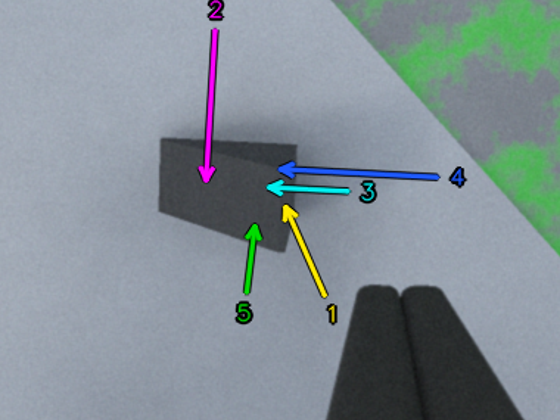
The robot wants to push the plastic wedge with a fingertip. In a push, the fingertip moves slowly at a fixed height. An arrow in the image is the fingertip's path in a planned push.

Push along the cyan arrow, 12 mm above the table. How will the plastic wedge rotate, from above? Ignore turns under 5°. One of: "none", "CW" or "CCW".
none
